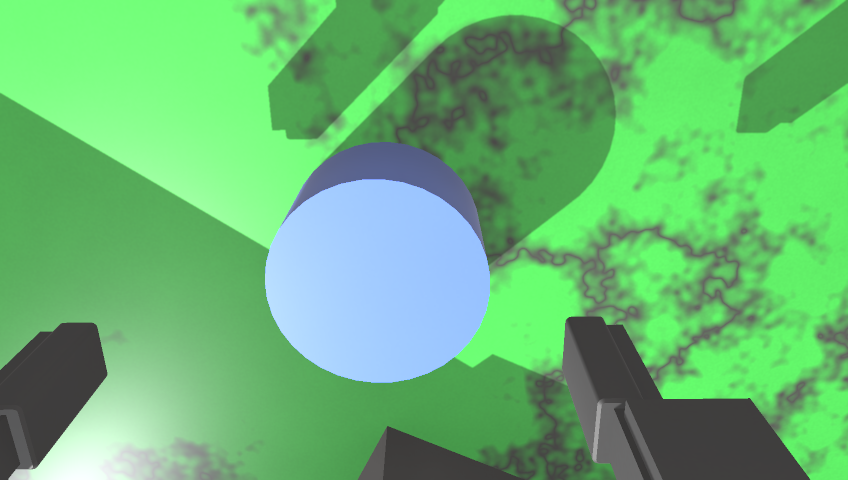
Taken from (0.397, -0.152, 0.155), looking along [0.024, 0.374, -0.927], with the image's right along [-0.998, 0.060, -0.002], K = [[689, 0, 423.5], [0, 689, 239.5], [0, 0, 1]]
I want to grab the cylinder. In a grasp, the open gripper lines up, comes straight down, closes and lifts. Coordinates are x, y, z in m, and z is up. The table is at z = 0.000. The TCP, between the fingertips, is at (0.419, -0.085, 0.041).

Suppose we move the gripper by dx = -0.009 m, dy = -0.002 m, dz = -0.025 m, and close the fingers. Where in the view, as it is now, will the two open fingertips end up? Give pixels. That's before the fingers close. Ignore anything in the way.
(189, 282) and (582, 277)

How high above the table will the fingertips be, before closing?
0.016 m

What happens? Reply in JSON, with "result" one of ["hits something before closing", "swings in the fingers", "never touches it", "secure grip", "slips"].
{"result": "secure grip"}

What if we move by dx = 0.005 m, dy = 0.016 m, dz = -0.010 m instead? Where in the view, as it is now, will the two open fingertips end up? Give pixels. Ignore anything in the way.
(119, 390) and (532, 385)

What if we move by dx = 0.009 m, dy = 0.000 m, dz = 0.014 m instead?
(17, 393) and (525, 387)
